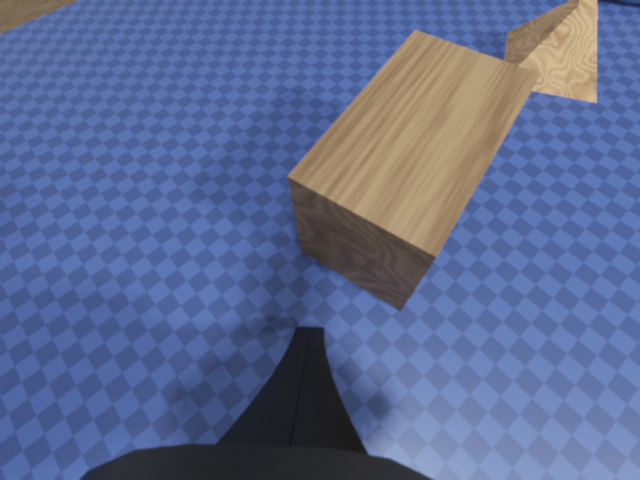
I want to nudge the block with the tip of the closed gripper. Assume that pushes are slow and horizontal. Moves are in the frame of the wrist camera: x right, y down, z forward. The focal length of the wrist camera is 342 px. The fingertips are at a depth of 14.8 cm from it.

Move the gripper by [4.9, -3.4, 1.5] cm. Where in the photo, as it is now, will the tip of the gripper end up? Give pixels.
[414, 251]

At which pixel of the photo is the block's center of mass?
[407, 172]

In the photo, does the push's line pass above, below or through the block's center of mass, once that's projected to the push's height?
Below it

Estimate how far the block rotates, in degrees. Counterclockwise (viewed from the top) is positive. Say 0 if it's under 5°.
18

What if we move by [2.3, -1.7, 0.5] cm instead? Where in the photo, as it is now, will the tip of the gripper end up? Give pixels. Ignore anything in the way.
[360, 288]

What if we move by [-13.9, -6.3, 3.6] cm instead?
[55, 196]

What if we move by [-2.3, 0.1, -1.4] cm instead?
[250, 341]
